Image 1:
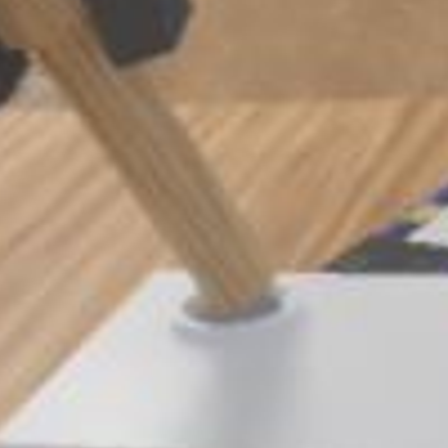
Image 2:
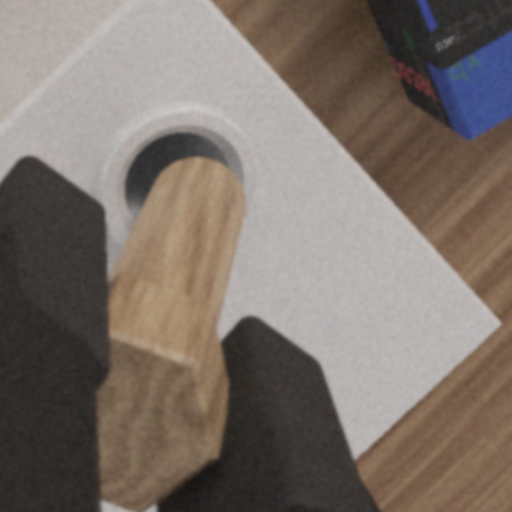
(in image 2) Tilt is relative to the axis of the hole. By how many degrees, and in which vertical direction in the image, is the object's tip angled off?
6° down
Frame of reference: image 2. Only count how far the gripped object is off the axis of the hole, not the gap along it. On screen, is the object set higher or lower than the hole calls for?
lower
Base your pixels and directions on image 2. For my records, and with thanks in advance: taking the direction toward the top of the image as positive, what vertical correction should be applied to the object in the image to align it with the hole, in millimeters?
+1.2 mm
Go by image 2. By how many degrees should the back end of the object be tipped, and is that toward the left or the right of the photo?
24°, toward the right.
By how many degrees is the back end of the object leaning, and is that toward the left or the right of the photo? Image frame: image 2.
24°, toward the left.
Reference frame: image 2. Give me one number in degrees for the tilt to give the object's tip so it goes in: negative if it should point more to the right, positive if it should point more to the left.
+24°
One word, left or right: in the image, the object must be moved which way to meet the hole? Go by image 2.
left
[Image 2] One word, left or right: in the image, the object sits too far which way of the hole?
right
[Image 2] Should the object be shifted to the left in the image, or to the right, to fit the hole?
It should be shifted to the left.
